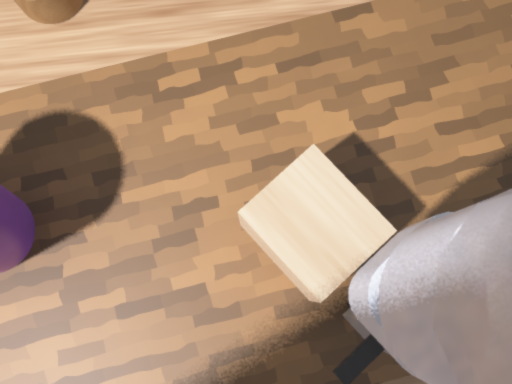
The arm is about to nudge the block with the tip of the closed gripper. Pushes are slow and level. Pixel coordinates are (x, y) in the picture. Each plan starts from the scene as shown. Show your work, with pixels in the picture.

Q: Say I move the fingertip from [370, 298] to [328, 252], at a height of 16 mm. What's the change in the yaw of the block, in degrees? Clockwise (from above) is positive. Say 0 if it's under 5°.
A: Center of mass: [311, 227]
The line of the push goes through the center of mass.
That leaves almost no lever to turn it.
Answer: 0

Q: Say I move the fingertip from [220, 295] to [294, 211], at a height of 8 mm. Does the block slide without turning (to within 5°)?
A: Center of mass: [311, 227]
Looking along the push, its line passes 16 mm left of the center of mass.
Pushing on the left turns it clockwise.
Answer: No

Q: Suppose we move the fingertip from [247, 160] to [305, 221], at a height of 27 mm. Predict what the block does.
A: Center of mass: [311, 227]
Looking along the push, its line passes 1 mm left of the center of mass.
That leaves almost no lever to turn it.
Answer: It slides along with almost no turn.

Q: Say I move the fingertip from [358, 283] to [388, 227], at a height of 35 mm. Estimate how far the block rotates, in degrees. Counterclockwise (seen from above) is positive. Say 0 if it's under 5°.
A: Center of mass: [311, 227]
Looking along the push, its line passes 41 mm right of the center of mass.
Pushing on the right turns it counterclockwise.
Answer: 12
